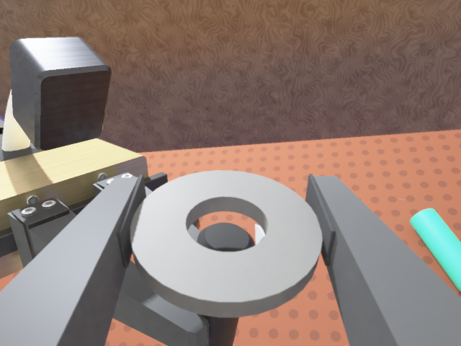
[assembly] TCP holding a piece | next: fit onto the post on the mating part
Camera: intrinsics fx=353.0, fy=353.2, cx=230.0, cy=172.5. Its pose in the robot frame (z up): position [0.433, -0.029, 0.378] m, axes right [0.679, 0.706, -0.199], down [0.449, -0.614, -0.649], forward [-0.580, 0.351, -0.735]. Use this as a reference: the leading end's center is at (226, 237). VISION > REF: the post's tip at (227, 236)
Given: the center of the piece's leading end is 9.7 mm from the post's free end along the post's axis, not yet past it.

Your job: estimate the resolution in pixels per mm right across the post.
3.6
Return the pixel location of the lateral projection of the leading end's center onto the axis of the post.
(231, 208)
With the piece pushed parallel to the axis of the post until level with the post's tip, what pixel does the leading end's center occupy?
(221, 266)
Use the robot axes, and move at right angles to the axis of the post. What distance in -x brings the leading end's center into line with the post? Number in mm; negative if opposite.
7.5
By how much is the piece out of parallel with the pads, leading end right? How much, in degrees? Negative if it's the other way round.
-2
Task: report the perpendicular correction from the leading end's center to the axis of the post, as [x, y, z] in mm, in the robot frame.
[-7.5, 8.0, -3.9]
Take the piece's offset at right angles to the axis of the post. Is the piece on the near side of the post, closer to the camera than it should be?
Yes
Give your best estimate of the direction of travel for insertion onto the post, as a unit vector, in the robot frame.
[0.00, -0.44, -0.90]
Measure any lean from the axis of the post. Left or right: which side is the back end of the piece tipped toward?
Left
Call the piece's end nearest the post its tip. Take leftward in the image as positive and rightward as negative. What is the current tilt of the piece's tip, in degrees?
-5°
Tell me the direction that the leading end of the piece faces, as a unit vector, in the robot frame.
[0.02, -0.35, -0.94]
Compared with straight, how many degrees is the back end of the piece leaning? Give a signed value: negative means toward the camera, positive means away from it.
-4°
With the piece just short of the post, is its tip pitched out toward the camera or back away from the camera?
Back away from the camera
